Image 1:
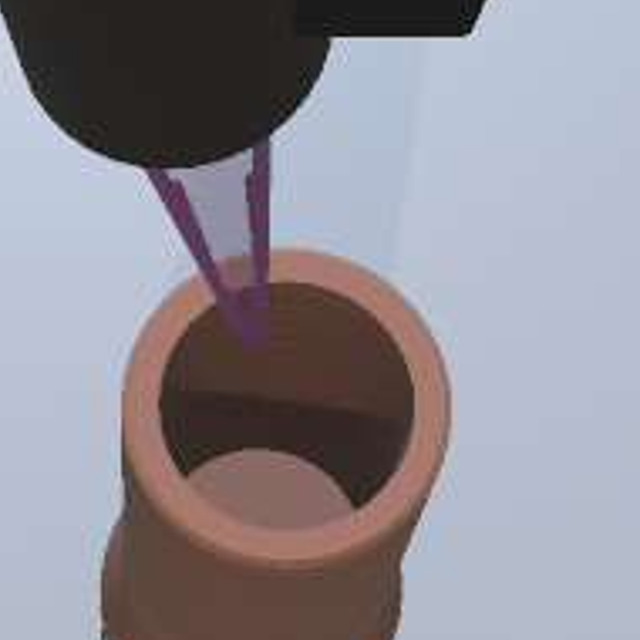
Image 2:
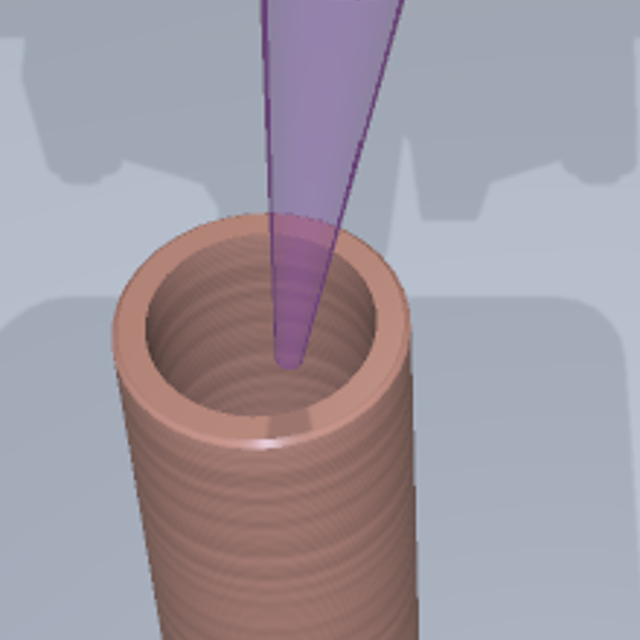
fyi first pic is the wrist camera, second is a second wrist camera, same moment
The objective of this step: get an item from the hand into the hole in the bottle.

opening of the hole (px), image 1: [286, 405]
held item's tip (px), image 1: [252, 332]
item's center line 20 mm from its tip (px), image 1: [217, 193]
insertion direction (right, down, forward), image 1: [0.00, 0.17, 0.99]
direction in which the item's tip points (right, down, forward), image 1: [0.12, 0.22, 0.97]
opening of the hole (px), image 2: [261, 322]
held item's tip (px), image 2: [288, 358]
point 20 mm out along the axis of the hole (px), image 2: [238, 93]
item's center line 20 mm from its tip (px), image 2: [313, 146]
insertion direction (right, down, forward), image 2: [0.00, 0.62, 0.78]
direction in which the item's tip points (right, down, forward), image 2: [-0.12, 0.57, 0.81]
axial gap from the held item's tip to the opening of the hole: 1.3 mm
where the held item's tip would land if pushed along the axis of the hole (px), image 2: [290, 371]
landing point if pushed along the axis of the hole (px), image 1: [251, 339]
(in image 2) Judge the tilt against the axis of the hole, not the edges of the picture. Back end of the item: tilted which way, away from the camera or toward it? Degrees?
Toward the camera, 4.1°
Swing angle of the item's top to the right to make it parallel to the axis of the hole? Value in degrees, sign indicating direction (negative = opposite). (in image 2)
-6.4
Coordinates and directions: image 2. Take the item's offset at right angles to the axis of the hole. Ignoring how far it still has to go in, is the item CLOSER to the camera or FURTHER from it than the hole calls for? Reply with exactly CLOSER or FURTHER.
CLOSER
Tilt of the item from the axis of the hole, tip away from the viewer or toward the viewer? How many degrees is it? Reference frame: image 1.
2.2° toward
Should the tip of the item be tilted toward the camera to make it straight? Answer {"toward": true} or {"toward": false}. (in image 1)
{"toward": false}
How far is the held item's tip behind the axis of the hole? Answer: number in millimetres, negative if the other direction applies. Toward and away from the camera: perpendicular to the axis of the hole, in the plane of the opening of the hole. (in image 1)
3.3
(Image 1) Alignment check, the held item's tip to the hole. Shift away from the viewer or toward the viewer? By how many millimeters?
3.3 mm toward
